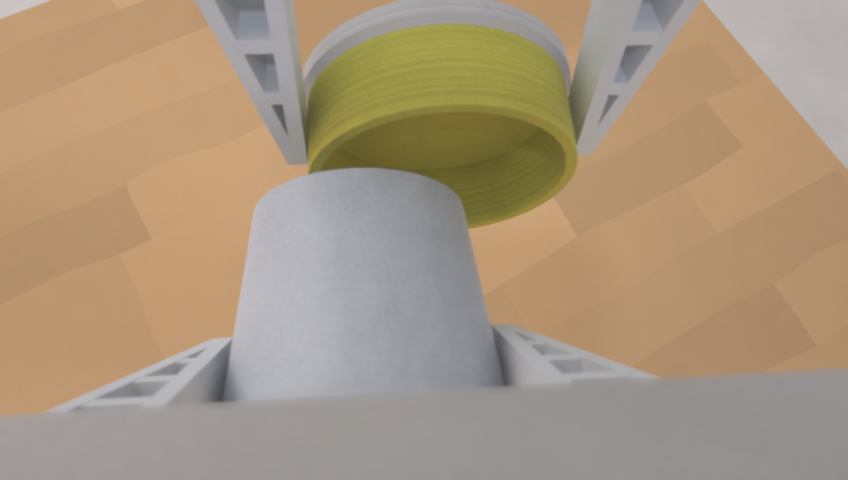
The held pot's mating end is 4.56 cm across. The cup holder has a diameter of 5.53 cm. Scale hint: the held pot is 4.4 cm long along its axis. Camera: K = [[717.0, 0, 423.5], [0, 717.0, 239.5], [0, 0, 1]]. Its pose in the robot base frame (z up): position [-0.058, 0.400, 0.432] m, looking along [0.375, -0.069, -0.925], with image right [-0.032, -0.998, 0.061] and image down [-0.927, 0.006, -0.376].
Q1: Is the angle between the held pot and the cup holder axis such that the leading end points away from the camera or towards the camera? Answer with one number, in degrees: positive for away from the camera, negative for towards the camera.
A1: 0.0
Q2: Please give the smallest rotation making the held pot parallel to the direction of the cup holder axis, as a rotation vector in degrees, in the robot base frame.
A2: [0, 0, 0]
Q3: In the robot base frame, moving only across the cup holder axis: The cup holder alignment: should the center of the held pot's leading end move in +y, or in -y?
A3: -y
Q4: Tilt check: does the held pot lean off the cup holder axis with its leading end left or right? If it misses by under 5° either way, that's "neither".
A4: neither
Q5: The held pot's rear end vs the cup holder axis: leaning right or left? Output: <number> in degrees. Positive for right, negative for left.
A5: -0.2
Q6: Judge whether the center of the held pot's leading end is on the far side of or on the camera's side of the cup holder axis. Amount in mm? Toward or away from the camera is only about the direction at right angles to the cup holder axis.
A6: 0.4 mm to the camera's side
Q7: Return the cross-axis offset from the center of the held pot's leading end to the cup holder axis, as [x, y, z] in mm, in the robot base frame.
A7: [0.7, -19.0, 0.8]
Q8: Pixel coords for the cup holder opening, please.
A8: (443, 179)
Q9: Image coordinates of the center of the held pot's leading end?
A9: (359, 217)
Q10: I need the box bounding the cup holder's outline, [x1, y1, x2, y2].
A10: [319, 112, 565, 228]
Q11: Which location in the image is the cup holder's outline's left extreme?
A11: (320, 186)
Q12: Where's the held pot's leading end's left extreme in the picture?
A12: (256, 223)
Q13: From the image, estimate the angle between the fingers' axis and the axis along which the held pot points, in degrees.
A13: 61.4
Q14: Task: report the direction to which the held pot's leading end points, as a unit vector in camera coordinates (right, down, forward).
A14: [-0.07, -0.92, 0.38]
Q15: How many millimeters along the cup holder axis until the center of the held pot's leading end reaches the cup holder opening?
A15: 8.4 mm
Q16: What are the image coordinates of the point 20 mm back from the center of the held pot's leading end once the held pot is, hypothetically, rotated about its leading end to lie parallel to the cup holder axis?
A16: (363, 304)
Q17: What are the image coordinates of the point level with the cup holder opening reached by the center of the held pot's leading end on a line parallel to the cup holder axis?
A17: (358, 183)
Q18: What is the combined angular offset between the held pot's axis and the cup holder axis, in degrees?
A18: 0.2
